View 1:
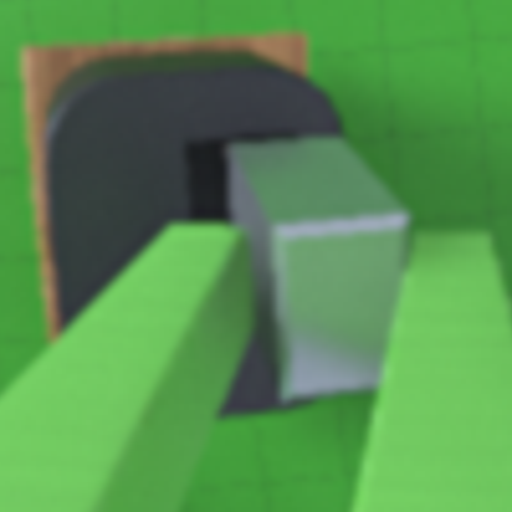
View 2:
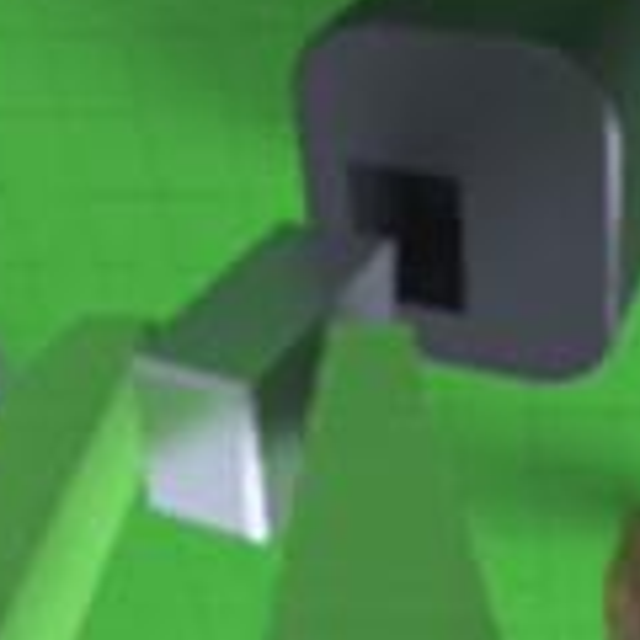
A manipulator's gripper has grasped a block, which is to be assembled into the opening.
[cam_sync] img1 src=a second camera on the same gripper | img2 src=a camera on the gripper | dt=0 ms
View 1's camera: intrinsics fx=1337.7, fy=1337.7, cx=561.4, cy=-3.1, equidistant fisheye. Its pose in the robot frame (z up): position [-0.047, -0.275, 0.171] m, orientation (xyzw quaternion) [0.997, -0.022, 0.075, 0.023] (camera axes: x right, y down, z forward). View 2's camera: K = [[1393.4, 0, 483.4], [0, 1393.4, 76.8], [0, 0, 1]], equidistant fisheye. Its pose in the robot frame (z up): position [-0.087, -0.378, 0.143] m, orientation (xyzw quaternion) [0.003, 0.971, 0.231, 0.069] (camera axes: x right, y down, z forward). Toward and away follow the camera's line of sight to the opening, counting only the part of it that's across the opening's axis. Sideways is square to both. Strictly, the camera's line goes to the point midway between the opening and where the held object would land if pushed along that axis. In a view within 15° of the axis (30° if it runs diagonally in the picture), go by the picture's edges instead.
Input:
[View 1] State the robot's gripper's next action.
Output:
Swing the block's tail end 6.5° up in the image, pivoting on its tip. Move the block 2.8 mm left and 1.5 mm down in the image. Then push it straight in.
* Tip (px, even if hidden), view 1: [286, 212]
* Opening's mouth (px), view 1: [246, 212]
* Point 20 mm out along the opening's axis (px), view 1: [276, 252]
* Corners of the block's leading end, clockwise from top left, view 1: [235, 150], [330, 143], [334, 272], [242, 281]
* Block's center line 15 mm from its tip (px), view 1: [315, 261]
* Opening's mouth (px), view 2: [407, 239]
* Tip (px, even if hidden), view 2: [341, 298]
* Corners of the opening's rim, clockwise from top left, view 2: [344, 159], [460, 178], [468, 316], [358, 295]
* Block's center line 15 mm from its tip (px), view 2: [266, 377]
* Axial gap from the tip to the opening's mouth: 9.3 mm
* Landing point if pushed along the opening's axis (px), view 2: [381, 246]
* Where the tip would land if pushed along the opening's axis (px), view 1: [271, 196]
